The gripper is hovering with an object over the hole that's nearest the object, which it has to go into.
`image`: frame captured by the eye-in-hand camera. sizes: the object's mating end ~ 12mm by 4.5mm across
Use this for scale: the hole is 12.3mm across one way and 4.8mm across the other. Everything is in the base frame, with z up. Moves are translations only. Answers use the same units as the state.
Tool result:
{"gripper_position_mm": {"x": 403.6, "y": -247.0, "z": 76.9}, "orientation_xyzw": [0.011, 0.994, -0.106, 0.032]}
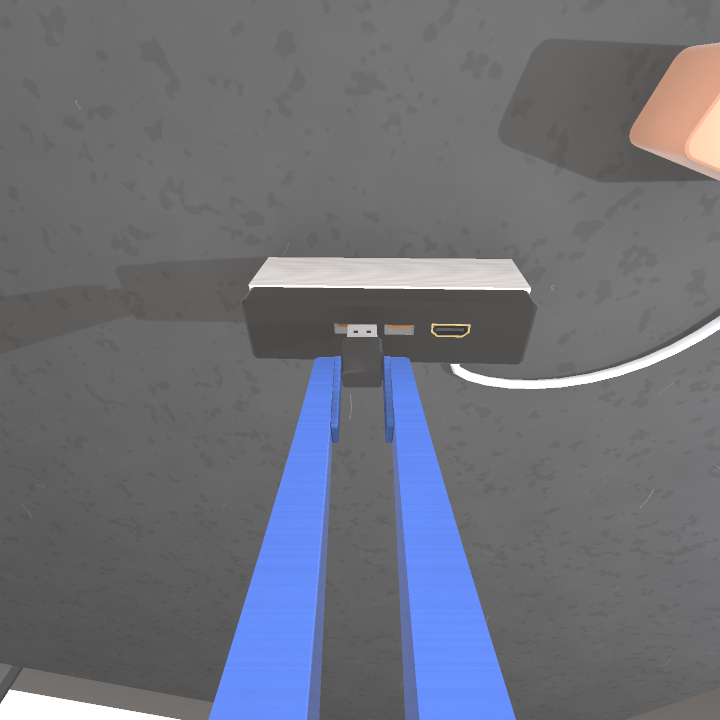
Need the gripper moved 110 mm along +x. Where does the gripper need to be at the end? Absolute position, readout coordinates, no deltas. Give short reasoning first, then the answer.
Now at {"x": 403.6, "y": -247.0, "z": 76.9}
Move by {"x": 110.0, "y": 0.0, "z": 0.0}
x: 403.6 + 110.0 = 513.6
y: -247.0 + 0.0 = -247.0
z: 76.9 + 0.0 = 76.9
Answer: {"x": 513.6, "y": -247.0, "z": 76.9}
